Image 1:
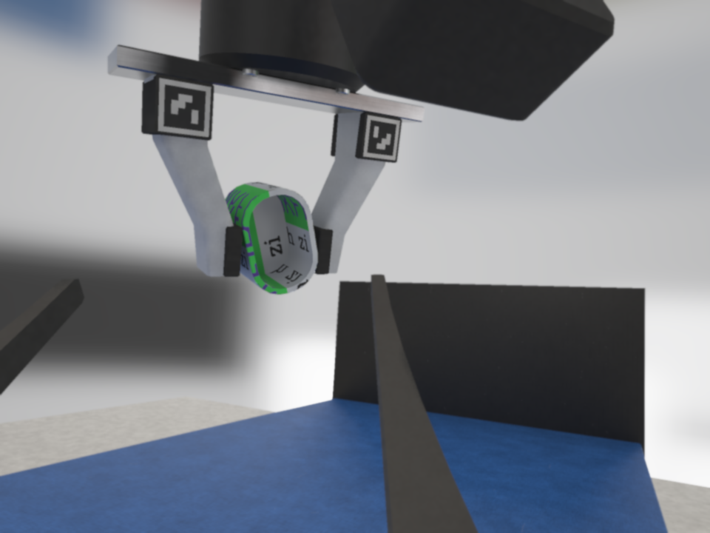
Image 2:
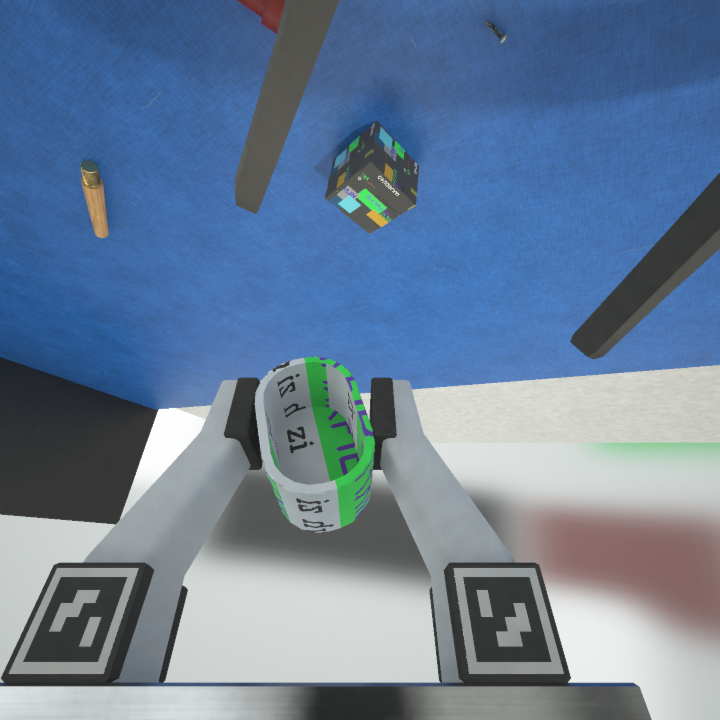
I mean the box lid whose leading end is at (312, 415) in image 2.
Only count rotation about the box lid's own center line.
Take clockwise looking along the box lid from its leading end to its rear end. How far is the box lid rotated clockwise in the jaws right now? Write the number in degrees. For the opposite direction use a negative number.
-16

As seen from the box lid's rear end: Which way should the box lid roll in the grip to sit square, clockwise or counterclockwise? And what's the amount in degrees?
Counterclockwise, 16 degrees
